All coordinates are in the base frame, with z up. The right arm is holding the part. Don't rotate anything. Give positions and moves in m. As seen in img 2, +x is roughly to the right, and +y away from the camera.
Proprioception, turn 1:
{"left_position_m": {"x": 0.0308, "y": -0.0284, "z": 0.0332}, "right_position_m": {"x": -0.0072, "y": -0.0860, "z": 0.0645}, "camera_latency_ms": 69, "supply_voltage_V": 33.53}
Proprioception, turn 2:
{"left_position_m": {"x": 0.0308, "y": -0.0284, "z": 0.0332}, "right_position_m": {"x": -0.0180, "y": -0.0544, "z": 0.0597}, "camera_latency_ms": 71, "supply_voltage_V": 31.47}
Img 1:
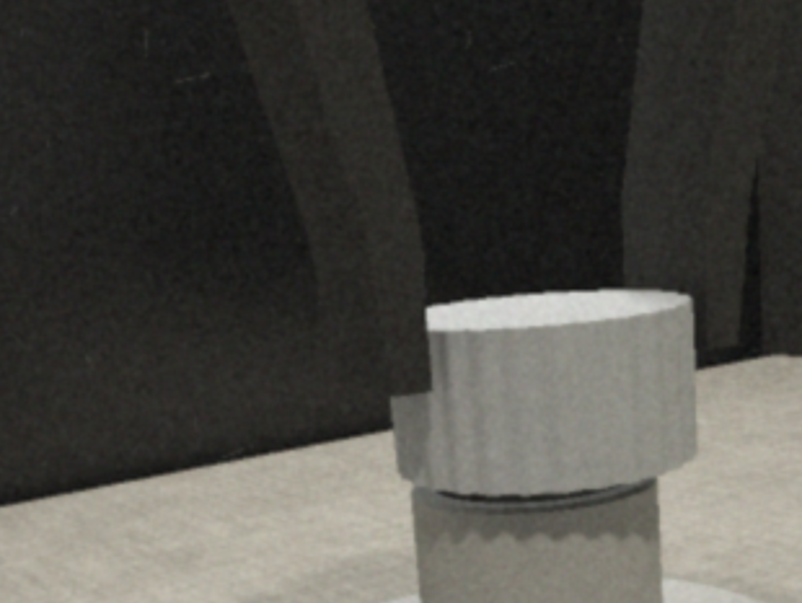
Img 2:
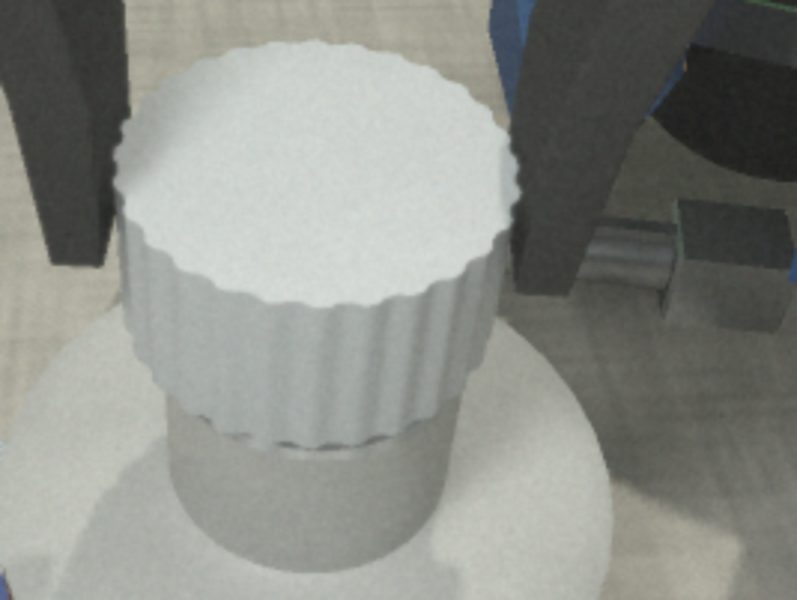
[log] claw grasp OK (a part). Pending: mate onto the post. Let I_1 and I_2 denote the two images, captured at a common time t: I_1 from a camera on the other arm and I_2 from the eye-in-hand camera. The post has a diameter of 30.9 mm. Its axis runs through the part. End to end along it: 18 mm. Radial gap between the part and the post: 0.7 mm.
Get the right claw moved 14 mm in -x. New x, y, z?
{"x": -0.0320, "y": -0.0544, "z": 0.0597}
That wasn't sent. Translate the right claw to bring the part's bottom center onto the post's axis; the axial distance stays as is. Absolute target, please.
{"x": -0.0172, "y": -0.0564, "z": 0.0597}
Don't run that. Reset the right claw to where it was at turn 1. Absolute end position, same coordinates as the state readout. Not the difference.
{"x": -0.0072, "y": -0.0860, "z": 0.0645}
